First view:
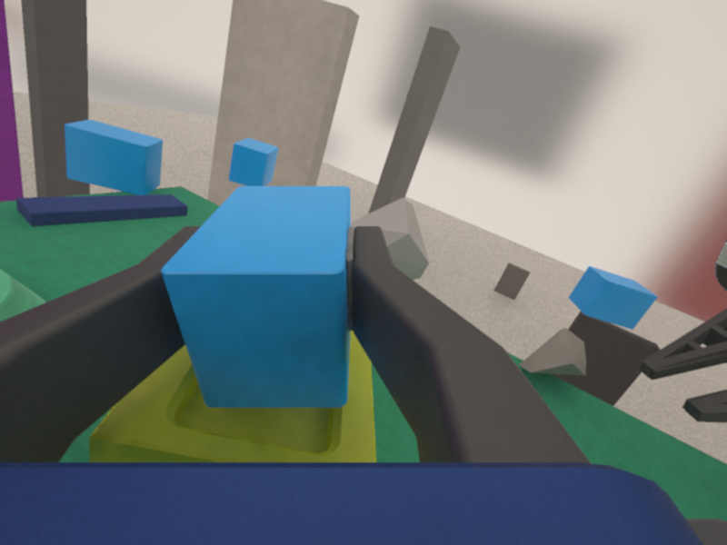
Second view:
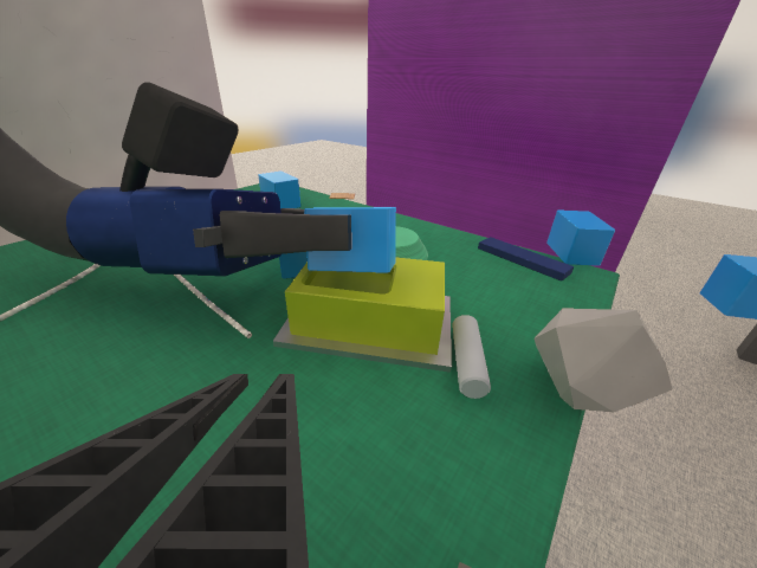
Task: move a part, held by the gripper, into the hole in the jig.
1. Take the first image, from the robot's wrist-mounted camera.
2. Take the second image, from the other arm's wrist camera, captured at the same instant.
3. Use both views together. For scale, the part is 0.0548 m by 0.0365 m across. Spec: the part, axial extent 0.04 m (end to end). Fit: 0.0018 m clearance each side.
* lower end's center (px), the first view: (292, 335)
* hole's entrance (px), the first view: (276, 357)
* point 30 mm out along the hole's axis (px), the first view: (298, 276)
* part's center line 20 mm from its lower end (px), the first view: (285, 282)
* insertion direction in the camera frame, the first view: [-0.30, 0.86, 0.42]
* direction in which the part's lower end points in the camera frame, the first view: [0.00, 0.86, 0.51]
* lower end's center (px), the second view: (353, 266)
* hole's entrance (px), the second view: (351, 273)
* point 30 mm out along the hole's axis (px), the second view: (350, 234)
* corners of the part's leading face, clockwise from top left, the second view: (306, 270), (324, 261), (395, 262), (389, 273)
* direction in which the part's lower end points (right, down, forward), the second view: [0.01, 0.97, 0.24]
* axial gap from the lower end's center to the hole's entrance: 7 mm
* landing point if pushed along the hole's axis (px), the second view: (353, 275)
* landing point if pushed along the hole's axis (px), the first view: (287, 354)
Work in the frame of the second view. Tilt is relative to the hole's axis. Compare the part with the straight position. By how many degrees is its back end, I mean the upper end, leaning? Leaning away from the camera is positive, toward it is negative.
+18°
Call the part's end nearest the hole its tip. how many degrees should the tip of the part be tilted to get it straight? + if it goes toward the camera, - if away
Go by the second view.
-18°
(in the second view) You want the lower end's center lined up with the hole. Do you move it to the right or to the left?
left
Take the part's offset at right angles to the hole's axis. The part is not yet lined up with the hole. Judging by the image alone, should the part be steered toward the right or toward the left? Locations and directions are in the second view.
Toward the left
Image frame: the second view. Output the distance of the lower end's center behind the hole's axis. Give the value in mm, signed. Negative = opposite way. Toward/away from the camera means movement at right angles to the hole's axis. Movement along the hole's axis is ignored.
-4
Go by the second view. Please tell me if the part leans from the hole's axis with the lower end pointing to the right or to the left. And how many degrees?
1° right
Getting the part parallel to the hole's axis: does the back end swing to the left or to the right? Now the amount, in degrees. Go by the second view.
1° right
